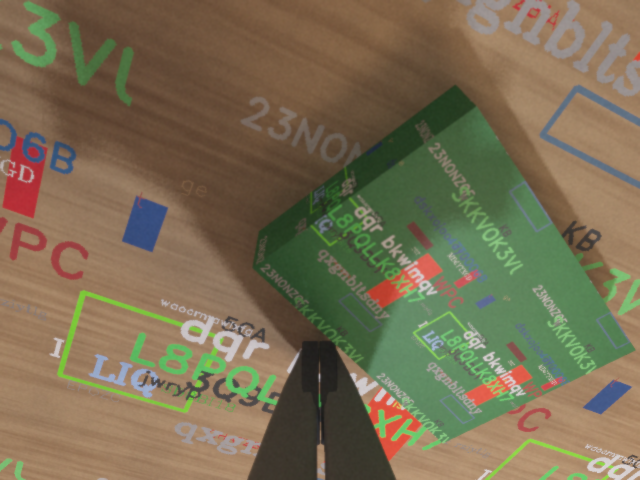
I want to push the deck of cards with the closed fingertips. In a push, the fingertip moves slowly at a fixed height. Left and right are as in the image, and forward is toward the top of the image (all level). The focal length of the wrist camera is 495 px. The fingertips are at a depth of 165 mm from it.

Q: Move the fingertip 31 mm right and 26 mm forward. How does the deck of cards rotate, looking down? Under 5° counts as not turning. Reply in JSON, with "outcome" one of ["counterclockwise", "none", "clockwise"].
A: {"outcome": "none"}
